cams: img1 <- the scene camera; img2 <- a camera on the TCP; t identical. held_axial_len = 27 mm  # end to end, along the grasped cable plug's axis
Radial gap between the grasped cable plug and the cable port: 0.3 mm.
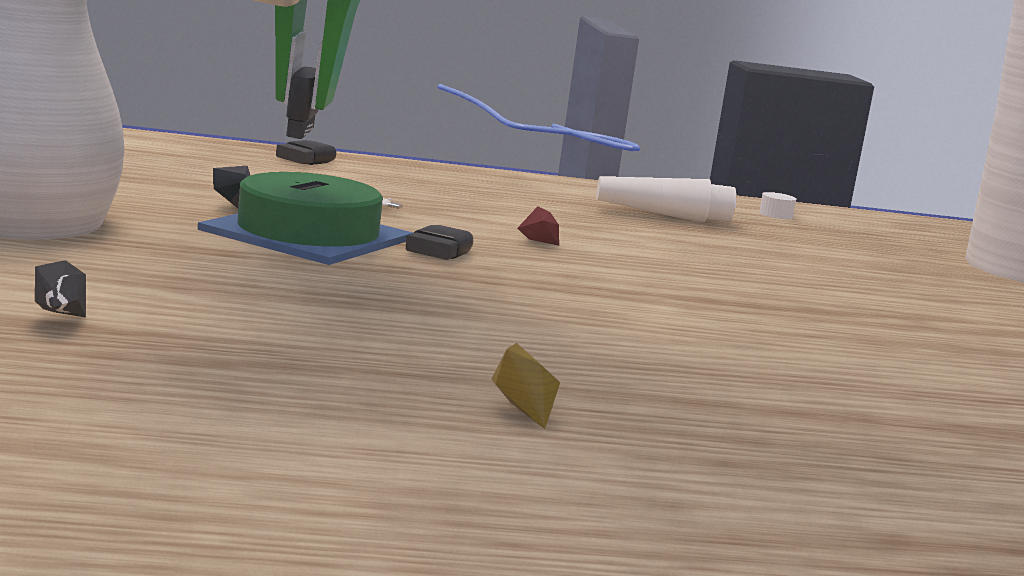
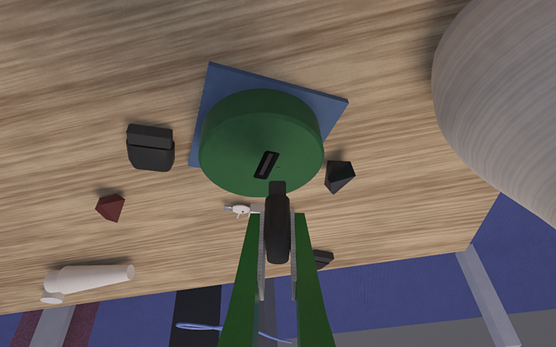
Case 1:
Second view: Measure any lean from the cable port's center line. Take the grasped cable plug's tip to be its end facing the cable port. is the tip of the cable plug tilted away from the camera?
yes
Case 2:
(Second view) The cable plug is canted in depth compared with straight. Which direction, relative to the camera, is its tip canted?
Away from the camera
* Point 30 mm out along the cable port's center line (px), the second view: [268, 216]
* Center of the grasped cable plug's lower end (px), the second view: [277, 196]
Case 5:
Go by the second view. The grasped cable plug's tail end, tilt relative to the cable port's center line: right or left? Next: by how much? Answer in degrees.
3 deg left
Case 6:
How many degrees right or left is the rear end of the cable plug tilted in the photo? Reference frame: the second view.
3° left.
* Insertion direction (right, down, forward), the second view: [-0.06, -0.78, 0.63]
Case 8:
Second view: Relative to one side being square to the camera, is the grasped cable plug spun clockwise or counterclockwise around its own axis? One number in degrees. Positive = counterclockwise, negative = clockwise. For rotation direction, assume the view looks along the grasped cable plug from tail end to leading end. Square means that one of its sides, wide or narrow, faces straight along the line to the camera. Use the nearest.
1
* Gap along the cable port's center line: 25 mm
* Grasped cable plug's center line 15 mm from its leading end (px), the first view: [304, 99]
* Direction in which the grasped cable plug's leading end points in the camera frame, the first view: [-0.18, 0.92, 0.36]
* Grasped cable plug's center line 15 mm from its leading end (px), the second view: [277, 224]
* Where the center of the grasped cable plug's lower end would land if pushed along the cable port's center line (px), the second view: [274, 155]
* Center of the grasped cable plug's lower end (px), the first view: [300, 132]
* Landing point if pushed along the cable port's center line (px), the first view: [295, 186]
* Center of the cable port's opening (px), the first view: [309, 185]
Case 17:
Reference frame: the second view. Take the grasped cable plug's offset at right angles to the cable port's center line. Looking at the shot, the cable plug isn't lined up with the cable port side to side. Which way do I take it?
Left
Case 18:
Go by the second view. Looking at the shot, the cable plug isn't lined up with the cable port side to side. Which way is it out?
Right
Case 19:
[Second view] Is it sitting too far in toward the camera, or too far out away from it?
Too far in toward the camera
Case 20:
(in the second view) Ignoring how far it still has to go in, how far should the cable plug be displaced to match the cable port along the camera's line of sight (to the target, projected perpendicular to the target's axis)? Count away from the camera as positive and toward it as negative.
+7 mm
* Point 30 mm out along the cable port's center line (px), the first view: [315, 119]
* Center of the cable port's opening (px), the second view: [265, 165]
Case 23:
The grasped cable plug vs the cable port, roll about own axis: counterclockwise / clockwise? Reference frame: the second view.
Counterclockwise
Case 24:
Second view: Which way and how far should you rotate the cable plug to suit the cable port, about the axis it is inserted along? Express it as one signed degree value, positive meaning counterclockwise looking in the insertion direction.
-21°
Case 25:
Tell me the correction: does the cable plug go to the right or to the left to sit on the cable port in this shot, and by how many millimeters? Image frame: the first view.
To the right, 6 millimeters
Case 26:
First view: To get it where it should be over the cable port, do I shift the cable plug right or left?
right
